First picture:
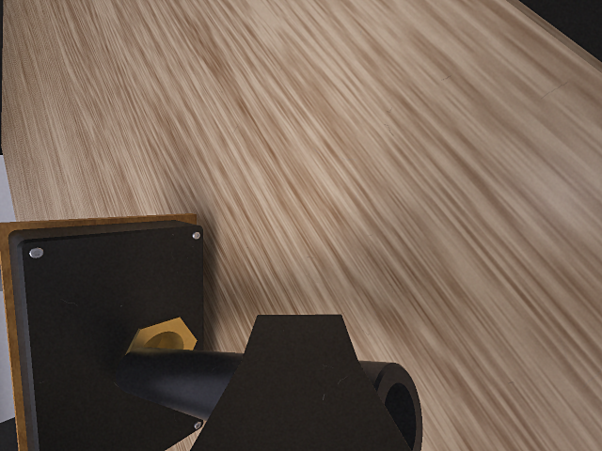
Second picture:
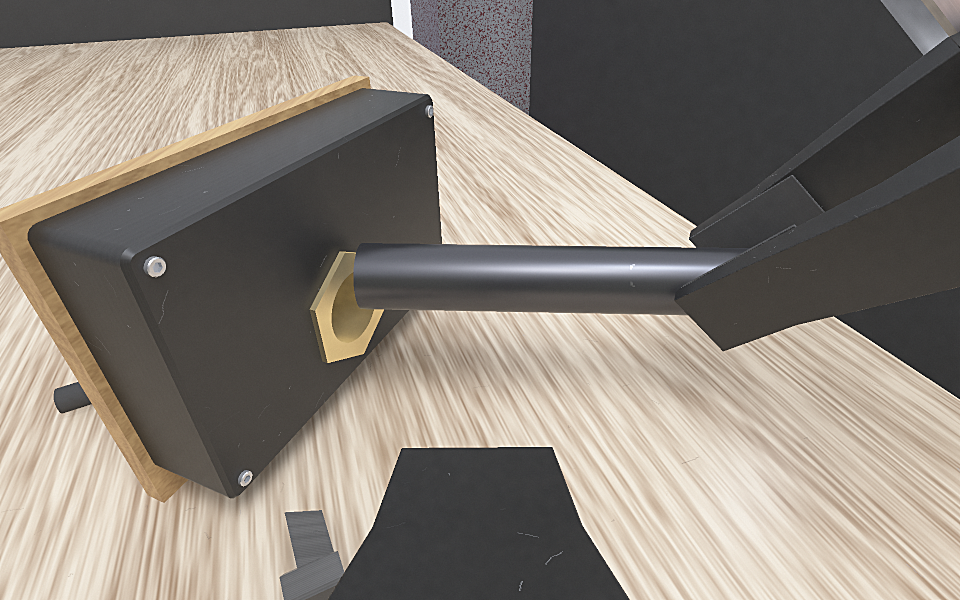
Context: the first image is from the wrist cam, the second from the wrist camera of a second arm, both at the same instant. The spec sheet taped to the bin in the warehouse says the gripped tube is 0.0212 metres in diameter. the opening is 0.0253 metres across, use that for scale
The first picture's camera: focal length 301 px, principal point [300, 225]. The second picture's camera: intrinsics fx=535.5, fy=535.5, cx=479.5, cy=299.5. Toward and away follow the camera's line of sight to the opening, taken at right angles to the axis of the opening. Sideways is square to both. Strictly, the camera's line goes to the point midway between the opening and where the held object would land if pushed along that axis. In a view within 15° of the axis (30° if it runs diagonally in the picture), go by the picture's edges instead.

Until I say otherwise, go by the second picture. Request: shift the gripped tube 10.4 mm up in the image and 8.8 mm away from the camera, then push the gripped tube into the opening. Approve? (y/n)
No. That move goes the wrong way. Swing the gripped tube's tail end 12.9° down in the image and 16.5° toward the camera, pivoting on its tip. Move the gripped tube 10.4 mm down in the image and 8.8 mm away from the camera. Then guide it straight in.
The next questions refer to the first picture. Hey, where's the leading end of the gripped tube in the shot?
[139, 369]
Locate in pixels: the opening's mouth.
[161, 354]
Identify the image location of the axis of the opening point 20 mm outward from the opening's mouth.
[179, 370]
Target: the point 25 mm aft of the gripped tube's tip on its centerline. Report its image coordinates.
[160, 373]
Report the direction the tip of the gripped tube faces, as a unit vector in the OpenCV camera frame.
[-0.72, 0.24, 0.65]
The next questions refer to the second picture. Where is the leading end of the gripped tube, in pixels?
[362, 276]
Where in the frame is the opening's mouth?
[355, 306]
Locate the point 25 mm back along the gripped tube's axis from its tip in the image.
[440, 277]
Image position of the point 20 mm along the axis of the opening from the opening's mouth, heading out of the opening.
[406, 320]
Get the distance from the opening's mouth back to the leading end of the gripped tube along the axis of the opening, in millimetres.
5.5
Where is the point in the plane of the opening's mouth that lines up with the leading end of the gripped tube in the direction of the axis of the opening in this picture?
[348, 272]
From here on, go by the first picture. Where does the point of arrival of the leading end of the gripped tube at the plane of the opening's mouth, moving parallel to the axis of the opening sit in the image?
[135, 365]
